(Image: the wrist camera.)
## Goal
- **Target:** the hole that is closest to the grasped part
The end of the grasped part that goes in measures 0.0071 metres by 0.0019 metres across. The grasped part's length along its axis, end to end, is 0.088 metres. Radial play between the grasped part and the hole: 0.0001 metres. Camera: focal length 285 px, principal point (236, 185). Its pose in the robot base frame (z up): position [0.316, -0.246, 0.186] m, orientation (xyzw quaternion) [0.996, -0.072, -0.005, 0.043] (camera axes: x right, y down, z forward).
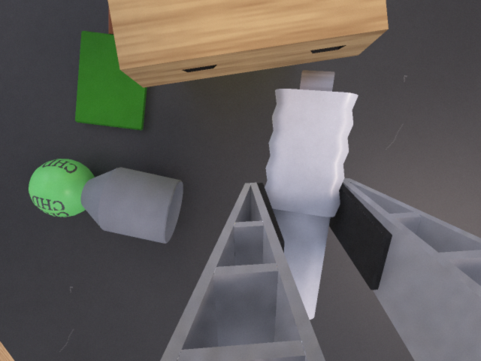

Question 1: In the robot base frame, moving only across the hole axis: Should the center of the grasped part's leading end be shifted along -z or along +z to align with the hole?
+z
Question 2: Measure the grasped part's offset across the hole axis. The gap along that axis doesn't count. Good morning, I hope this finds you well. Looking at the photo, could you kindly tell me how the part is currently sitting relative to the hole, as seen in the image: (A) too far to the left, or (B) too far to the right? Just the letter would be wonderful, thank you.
A
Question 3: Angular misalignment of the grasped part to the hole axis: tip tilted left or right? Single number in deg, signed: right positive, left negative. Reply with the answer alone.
15
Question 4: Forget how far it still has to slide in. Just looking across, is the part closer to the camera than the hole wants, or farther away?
farther away
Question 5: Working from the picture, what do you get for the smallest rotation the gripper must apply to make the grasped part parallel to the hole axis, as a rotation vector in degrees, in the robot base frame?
[-4, 0, 14]
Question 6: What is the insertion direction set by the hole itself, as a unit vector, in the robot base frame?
[0.00, 1.00, 0.00]
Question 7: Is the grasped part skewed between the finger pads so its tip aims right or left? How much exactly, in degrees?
Right, 8°
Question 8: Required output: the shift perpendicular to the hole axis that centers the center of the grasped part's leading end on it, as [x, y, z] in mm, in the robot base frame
[0.6, 0.0, 5.4]
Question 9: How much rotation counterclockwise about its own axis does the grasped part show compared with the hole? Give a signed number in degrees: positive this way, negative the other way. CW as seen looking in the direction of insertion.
13
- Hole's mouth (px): (327, 49)
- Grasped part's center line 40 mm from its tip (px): (294, 241)
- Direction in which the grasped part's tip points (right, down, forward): [0.10, -0.98, -0.16]
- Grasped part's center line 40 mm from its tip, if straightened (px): (338, 244)
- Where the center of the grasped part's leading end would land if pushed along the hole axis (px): (316, 59)
